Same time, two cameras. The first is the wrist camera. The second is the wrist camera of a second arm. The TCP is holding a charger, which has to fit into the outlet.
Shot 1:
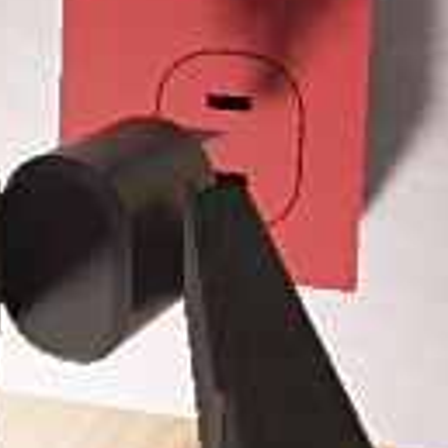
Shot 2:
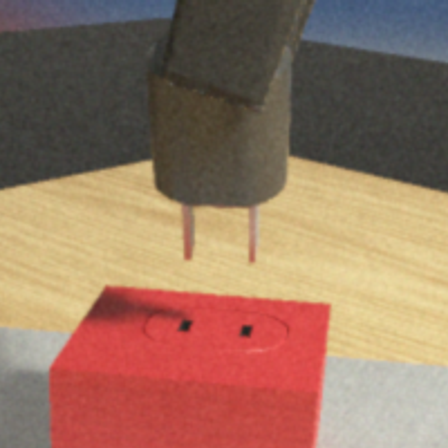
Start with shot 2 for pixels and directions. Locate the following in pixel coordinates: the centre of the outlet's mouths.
[215, 328]

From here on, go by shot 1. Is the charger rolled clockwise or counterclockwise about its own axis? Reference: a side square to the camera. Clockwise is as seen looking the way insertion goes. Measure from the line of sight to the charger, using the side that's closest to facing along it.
Clockwise

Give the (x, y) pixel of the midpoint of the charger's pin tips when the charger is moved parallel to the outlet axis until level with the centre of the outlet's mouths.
[218, 143]

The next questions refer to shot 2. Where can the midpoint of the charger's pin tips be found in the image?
[221, 254]

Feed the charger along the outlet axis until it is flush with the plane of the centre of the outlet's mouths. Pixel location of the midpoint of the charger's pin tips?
[217, 331]

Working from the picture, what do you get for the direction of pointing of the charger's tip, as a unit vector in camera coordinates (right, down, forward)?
[0.03, 0.67, 0.74]

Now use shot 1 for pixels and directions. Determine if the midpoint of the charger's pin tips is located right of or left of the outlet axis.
Left

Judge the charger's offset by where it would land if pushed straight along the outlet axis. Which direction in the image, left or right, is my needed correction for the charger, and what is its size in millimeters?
Right, 1 mm

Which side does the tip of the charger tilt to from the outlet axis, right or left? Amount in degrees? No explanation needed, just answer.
Right, 18 deg

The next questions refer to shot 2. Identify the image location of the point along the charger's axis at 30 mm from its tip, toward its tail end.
[219, 113]

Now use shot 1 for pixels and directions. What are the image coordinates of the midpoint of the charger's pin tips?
[206, 175]

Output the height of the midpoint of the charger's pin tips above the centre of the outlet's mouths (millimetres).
16 mm

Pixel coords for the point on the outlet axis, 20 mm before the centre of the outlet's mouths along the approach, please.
[213, 180]

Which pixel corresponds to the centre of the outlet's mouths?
[227, 141]

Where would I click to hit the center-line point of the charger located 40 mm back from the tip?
[64, 258]

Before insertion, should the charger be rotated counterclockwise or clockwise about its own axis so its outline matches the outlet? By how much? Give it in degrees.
Clockwise, 2 deg

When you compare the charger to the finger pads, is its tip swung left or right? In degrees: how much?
Right, 31 deg
